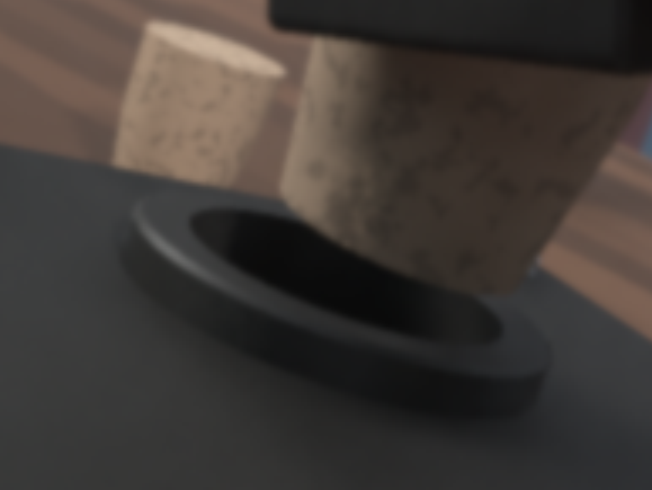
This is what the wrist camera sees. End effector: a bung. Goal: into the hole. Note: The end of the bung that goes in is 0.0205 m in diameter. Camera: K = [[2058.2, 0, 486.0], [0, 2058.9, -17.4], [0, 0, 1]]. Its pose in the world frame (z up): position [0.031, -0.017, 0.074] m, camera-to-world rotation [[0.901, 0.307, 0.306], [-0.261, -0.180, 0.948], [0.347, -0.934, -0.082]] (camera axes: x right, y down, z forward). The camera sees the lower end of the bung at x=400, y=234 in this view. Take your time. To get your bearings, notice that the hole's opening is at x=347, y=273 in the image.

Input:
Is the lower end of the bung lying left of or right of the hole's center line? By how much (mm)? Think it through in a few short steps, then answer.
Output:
Lower end at x=400, y=234, hole at x=347, y=273
Gap along the axis ≈ 3.5 mm
Pushed straight in, it lands at x=381, y=286
Its miss has a component of 35.8 px right
Scale that way ≈ 16.06 px/mm
Offset = 35.8 / 16.06 = 2.2 mm
=> right, 2.2 mm
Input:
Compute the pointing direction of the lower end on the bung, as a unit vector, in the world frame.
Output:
[-0.04, 0.06, -1.00]
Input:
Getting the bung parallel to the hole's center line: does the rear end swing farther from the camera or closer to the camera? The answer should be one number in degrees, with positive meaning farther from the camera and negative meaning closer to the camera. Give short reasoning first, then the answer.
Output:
If it were straight, the bung would be seen about 78° from end-on
It's seen about 76° from end-on
Its rear end leans 78 - 76 = 2° closer to the camera, so its lower end points farther from the camera
=> 2
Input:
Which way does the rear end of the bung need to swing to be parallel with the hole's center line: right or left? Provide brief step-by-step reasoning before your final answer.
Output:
Lower end at x=400, y=234
10 mm back along its center line: x=463, y=89
If it were straight, that would be at x=456, y=85
The difference has a component of 8.6 px right
At about 16.23 px/mm, that's 8.6 / 16.23 = 0.5 mm
Its rear end leans asin(0.5 / 10) = 3° that way, so its lower end points left
=> left
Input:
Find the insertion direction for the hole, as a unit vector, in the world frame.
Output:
[0.00, 0.00, -1.00]
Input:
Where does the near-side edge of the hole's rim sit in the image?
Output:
x=331, y=313
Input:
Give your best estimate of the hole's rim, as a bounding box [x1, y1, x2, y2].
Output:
[189, 208, 504, 345]
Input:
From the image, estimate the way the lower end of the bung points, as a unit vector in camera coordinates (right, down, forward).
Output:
[-0.39, 0.91, 0.12]
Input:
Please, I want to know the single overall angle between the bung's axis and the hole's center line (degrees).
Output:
4°
